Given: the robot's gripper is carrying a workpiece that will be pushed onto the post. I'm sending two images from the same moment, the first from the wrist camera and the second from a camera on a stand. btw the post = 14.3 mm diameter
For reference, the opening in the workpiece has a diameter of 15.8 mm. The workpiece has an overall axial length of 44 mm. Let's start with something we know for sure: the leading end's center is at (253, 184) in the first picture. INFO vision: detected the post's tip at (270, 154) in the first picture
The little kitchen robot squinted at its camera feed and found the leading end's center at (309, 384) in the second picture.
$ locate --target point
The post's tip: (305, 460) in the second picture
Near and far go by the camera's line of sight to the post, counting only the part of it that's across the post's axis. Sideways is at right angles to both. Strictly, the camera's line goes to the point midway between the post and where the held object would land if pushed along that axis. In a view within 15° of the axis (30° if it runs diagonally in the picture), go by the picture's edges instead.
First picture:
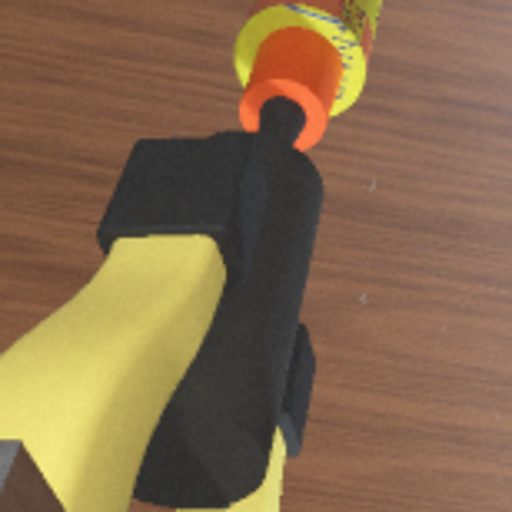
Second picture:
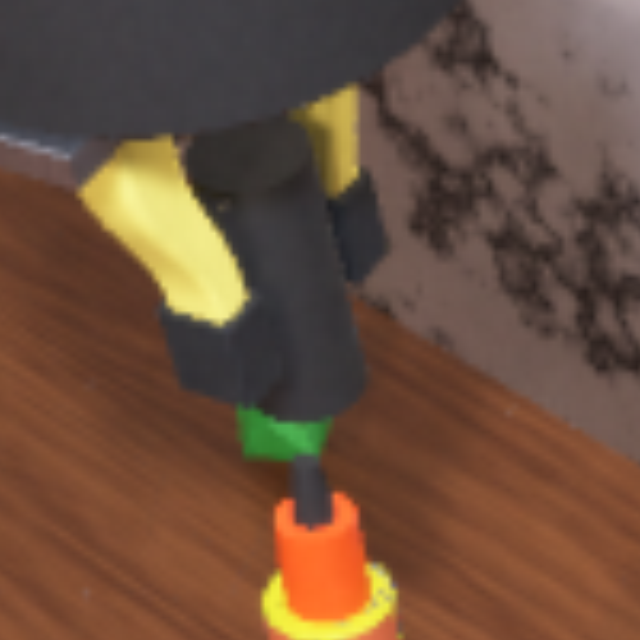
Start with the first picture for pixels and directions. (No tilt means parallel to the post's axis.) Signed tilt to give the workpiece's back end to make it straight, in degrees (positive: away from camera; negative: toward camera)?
-5°

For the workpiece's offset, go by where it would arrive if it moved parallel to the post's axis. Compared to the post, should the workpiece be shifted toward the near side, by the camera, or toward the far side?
Toward the far side, 3 mm.

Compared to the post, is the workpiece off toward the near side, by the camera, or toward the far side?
Toward the near side, 3 mm.

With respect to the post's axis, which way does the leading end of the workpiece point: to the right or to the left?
left
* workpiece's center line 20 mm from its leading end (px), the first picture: (222, 292)
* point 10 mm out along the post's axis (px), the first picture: (257, 194)
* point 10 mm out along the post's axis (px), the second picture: (296, 408)
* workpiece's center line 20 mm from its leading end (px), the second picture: (282, 282)
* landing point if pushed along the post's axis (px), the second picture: (320, 450)
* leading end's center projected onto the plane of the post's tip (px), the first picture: (270, 135)

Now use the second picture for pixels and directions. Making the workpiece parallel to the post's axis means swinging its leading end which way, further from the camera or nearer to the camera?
nearer

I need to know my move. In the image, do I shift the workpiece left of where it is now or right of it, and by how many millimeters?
Left of it, 3 mm

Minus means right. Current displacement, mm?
-3 mm
